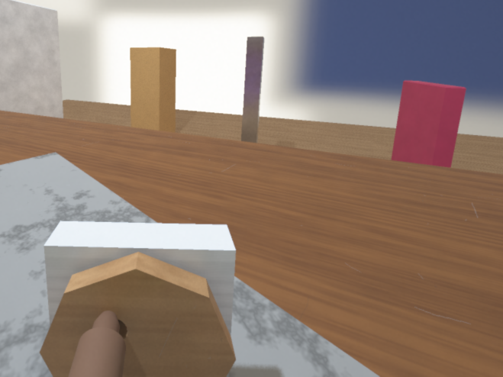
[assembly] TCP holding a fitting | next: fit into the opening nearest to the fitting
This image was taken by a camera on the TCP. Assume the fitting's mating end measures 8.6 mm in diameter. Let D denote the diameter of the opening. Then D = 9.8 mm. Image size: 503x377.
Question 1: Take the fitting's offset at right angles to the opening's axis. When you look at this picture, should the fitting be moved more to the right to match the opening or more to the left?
right
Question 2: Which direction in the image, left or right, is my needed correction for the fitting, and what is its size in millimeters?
Right, 2.4 mm
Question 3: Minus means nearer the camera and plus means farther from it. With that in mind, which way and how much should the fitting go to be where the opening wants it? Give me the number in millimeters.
+5.0 mm
